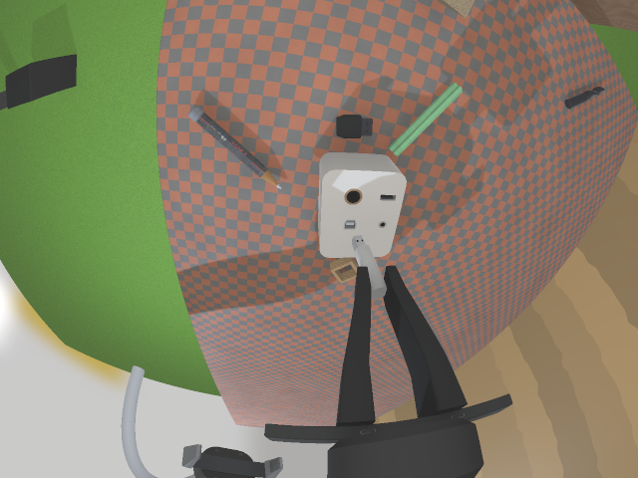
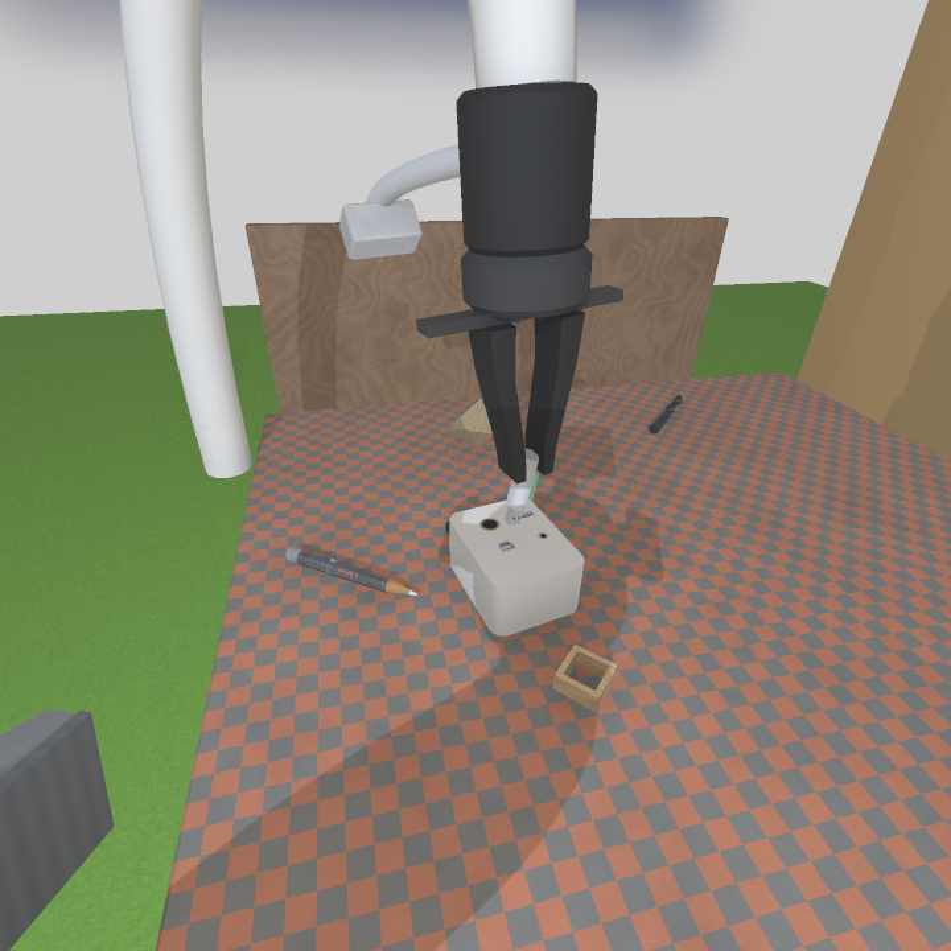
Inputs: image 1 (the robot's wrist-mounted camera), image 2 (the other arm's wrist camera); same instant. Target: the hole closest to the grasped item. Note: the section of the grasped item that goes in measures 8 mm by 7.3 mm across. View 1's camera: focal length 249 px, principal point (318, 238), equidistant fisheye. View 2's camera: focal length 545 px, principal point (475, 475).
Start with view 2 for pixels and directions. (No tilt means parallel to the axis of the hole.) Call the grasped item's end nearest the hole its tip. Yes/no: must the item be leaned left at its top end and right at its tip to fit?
yes
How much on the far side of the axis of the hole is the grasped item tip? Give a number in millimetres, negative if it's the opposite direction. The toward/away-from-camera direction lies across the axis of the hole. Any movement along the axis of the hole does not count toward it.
+1.2
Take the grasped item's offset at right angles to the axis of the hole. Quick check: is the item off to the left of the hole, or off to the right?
It's off to the right.
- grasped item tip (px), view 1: (357, 239)
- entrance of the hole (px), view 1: (350, 224)
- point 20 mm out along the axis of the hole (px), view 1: (354, 240)
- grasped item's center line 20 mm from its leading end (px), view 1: (365, 259)
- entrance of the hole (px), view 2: (506, 545)
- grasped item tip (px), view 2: (511, 521)
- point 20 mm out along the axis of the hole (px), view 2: (507, 520)
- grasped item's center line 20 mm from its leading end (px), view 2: (518, 495)
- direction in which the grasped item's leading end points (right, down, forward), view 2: [-0.17, 0.83, 0.53]
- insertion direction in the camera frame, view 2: [-0.02, 0.85, 0.53]
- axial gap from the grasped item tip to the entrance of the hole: 18.3 mm
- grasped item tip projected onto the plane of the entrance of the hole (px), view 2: (510, 545)
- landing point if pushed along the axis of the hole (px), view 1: (353, 224)
